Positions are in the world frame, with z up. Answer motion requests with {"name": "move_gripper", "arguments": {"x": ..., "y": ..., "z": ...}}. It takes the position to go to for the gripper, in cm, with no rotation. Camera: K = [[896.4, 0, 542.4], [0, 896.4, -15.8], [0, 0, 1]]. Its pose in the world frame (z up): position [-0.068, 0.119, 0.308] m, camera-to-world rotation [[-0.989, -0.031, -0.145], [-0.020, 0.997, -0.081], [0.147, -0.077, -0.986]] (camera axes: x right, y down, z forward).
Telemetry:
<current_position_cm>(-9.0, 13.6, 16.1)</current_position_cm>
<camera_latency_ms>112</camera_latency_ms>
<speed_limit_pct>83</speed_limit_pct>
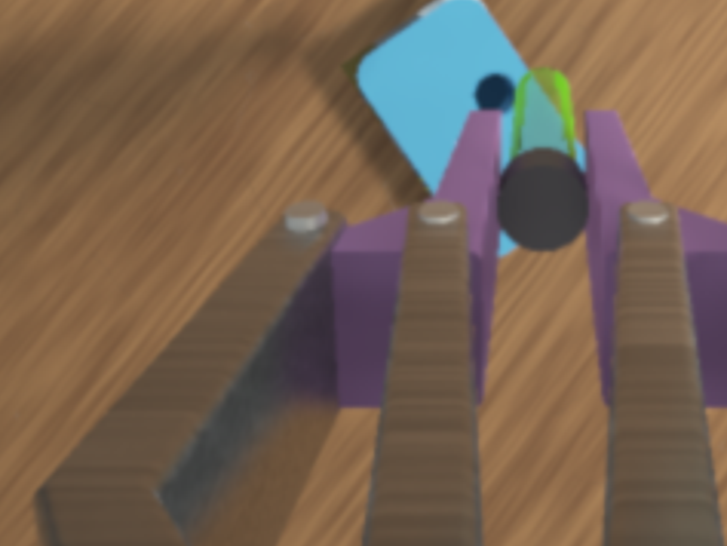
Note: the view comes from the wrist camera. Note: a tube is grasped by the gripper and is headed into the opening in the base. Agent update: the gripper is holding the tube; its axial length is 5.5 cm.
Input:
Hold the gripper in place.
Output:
{"name": "move_gripper", "arguments": {"x": -9.0, "y": 13.6, "z": 16.1}}
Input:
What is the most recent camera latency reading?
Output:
112 ms
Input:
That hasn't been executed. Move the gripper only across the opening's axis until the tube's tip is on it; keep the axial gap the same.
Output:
{"name": "move_gripper", "arguments": {"x": -8.8, "y": 14.0, "z": 16.1}}
